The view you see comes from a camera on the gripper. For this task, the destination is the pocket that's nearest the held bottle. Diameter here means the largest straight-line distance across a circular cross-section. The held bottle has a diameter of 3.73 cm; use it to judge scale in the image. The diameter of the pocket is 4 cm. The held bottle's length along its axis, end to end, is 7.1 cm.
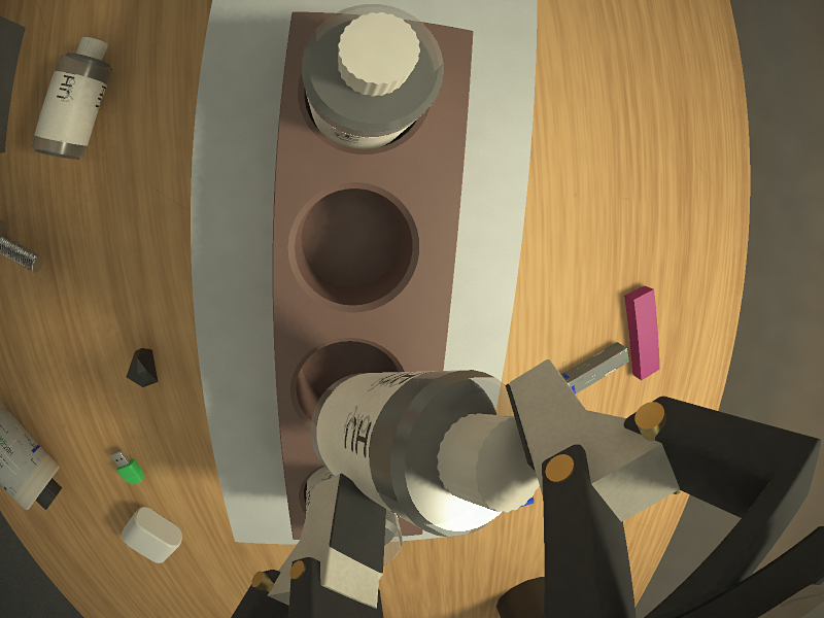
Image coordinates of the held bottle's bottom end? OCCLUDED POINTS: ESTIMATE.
[362, 428]

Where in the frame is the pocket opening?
[349, 393]

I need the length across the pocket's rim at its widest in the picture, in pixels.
107 px

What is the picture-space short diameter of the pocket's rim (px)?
94 px

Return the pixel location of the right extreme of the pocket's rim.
[402, 387]

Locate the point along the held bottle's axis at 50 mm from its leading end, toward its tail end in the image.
[449, 451]

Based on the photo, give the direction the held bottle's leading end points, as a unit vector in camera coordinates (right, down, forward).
[-0.50, 0.15, 0.85]

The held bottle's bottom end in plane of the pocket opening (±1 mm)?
no

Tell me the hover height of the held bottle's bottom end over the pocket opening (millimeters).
17.9 mm

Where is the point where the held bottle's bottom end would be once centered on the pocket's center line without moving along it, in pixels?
[352, 418]

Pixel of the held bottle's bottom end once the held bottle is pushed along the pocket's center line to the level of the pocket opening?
[358, 402]

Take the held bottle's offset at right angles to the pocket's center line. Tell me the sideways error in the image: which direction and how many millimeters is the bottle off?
Right, 3.0 mm

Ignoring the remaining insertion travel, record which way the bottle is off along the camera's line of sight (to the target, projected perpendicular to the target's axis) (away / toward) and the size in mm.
Away, 4.2 mm

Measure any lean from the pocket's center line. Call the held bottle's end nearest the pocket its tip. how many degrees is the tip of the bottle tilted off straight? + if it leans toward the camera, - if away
-24°

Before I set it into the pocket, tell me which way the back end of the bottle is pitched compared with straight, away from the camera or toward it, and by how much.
Toward the camera by 24°

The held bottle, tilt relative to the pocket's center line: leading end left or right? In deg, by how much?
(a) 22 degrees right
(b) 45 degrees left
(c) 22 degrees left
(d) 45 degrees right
c

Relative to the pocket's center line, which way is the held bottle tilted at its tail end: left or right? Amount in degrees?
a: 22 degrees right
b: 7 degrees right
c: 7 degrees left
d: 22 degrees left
a
